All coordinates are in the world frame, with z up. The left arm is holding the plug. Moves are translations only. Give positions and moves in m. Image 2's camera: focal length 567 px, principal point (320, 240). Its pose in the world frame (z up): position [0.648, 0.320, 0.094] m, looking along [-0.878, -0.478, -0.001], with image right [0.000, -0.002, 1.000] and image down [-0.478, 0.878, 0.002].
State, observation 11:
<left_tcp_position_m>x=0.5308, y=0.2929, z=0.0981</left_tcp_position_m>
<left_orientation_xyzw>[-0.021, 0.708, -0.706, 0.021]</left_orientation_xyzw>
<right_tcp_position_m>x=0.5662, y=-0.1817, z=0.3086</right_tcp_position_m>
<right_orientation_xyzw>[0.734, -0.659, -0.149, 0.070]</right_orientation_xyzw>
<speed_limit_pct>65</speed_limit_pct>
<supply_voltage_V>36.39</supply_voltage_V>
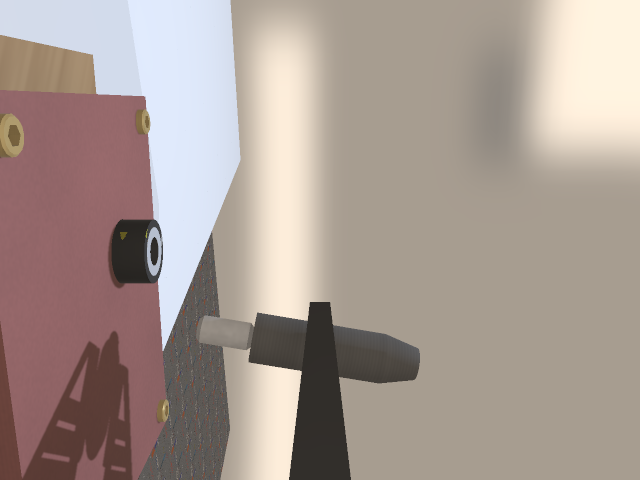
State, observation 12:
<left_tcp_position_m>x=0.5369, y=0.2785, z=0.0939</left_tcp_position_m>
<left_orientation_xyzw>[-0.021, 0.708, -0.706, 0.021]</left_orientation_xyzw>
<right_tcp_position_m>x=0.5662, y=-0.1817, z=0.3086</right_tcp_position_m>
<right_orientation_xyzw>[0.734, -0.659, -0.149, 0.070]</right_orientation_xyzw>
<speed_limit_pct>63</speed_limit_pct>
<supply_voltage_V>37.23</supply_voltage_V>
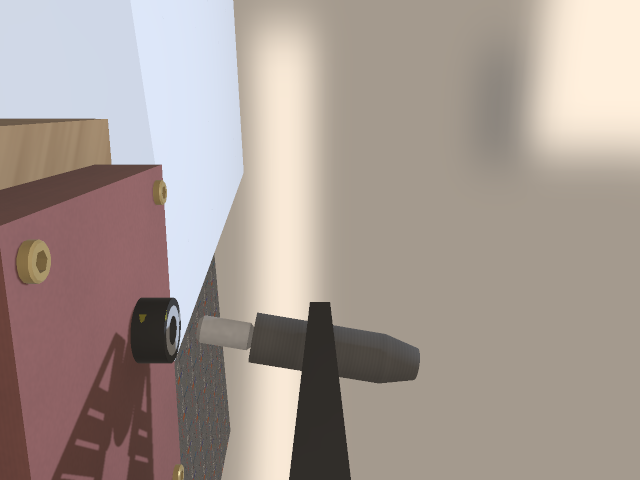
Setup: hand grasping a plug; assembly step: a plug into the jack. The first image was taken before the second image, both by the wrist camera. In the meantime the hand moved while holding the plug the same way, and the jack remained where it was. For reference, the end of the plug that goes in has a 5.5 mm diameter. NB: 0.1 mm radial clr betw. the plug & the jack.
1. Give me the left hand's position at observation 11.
x=0.5308, y=0.2929, z=0.0981

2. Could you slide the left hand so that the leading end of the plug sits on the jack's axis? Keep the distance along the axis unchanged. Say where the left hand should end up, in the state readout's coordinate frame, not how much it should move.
x=0.5371, y=0.2790, z=0.0939
